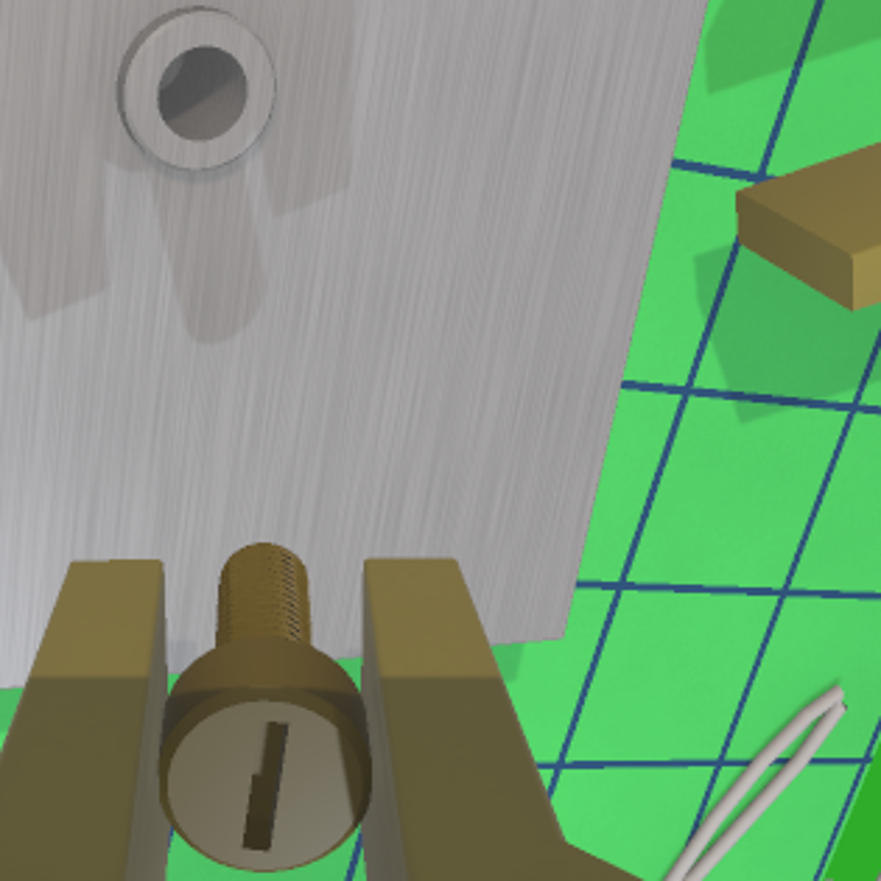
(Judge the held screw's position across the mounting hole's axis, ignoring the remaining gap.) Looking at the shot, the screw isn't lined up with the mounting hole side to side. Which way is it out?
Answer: Left
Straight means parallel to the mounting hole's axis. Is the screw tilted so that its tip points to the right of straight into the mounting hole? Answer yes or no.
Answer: yes
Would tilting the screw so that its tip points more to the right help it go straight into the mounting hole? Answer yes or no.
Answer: no
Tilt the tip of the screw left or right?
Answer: Left
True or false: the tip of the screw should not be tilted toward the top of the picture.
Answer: False
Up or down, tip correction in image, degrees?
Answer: Up 4.9°
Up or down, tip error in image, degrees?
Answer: Down 4.9°
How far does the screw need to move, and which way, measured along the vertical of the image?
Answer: 38.5 mm toward the top
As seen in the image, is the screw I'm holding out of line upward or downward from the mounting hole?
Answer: downward
